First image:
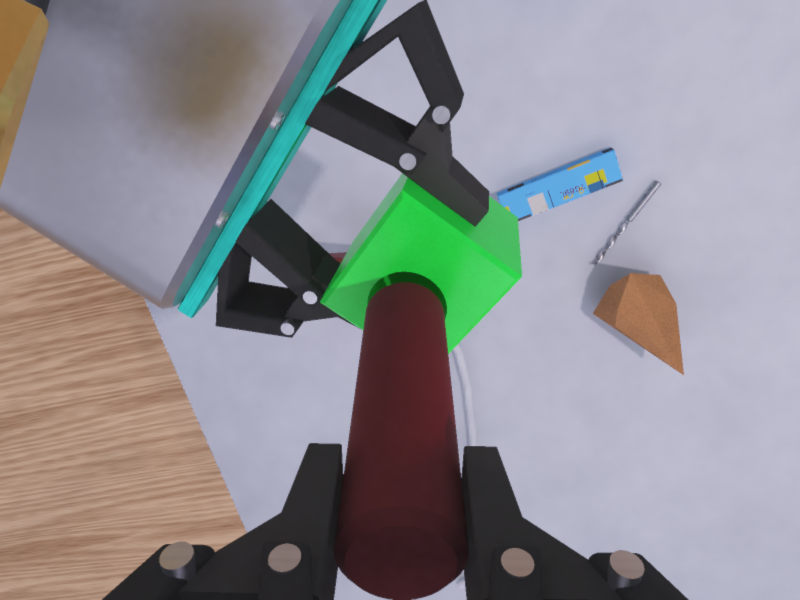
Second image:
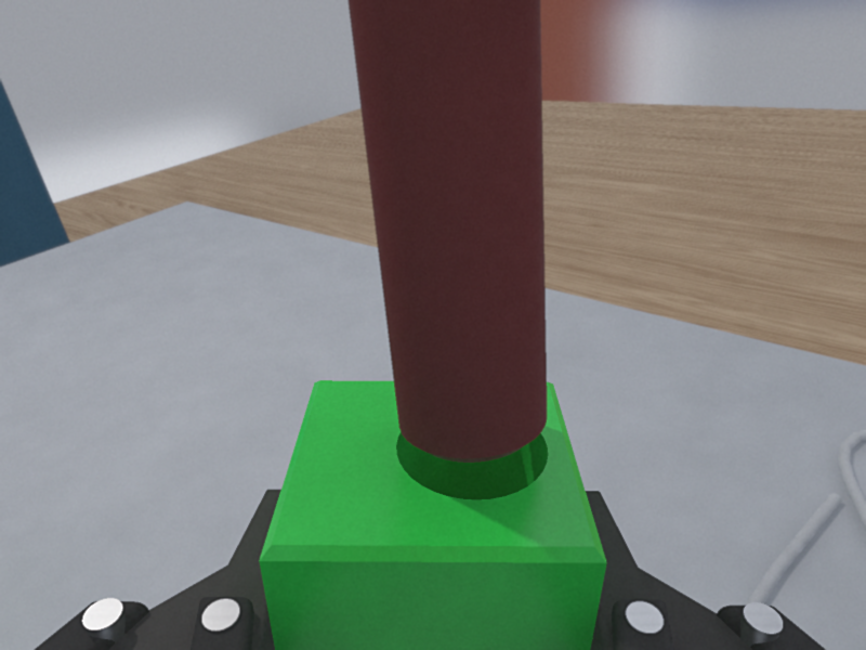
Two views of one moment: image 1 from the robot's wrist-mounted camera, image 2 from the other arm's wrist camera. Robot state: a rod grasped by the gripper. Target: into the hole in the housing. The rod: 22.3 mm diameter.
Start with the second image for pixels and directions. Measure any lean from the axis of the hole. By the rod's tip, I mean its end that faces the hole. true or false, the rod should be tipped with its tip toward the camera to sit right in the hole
false
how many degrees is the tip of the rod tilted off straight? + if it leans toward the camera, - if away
+5°
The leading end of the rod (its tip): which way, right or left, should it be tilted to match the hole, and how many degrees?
Left, 5°
